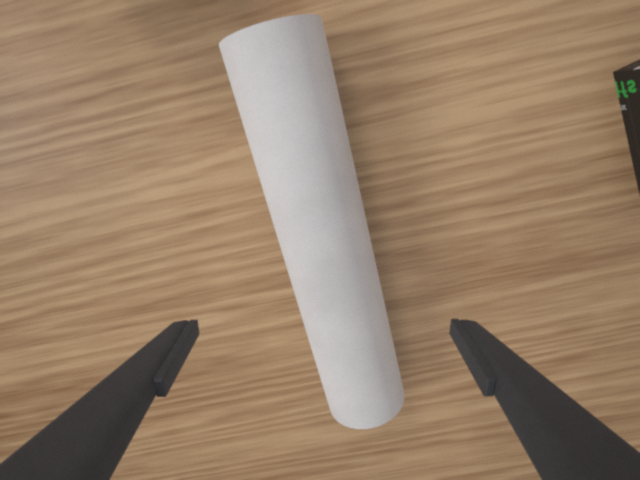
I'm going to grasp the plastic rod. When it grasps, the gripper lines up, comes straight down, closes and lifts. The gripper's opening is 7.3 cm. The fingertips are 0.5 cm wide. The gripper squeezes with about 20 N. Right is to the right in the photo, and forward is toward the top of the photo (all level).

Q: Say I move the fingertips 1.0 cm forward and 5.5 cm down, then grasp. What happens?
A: It's held firmly, and lifts cleanly.
